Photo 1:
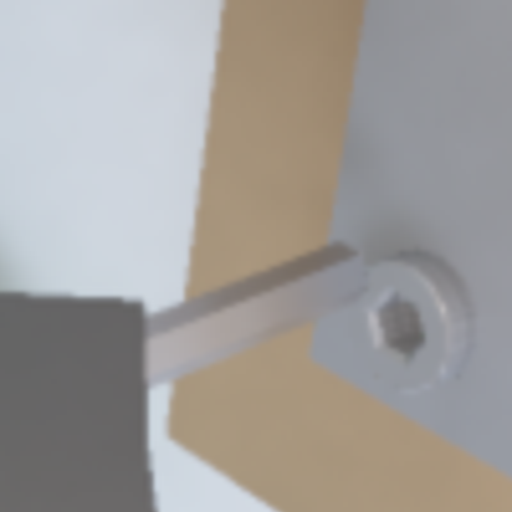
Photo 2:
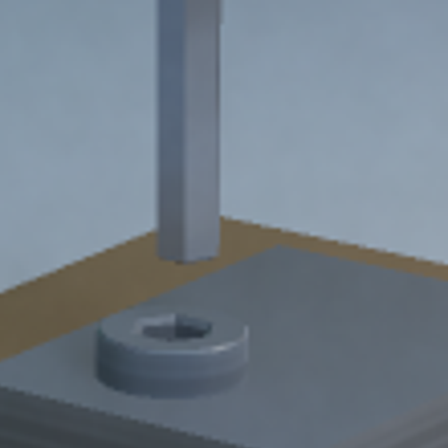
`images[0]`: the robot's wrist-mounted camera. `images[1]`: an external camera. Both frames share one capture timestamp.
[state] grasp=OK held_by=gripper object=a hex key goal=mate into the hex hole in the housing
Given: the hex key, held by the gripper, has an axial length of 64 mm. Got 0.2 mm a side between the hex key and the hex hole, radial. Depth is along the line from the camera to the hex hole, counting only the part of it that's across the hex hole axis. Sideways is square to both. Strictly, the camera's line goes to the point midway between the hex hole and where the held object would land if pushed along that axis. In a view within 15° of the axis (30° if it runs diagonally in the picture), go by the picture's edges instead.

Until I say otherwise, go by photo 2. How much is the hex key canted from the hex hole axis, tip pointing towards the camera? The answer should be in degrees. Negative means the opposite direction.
-2

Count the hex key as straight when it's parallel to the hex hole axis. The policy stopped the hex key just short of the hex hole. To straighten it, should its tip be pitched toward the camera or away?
Its tip should be pitched toward the camera.

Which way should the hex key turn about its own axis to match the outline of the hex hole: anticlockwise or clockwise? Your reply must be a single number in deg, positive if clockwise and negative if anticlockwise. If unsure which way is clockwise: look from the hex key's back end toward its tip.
1

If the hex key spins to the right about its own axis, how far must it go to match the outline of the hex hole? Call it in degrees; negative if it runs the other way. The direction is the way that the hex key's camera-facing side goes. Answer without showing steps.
-1

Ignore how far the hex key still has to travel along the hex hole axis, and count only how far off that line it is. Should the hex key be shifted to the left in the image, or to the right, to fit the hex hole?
It should be shifted to the left.

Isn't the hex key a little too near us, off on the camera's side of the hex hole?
No

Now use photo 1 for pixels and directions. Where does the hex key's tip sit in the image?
(349, 270)

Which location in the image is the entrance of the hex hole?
(396, 327)

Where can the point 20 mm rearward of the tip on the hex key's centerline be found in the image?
(227, 320)

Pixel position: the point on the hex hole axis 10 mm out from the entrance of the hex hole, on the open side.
(340, 348)

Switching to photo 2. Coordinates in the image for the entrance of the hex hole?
(172, 327)

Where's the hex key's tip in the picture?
(187, 253)

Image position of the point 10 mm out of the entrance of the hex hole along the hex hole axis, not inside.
(175, 244)

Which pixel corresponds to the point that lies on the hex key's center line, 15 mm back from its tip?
(188, 131)

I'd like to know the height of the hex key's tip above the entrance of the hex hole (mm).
6.2

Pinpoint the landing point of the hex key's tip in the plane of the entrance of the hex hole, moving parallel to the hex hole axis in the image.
(185, 304)

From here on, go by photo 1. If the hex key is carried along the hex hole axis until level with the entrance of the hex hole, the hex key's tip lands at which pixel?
(384, 258)

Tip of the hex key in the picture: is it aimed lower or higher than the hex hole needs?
higher
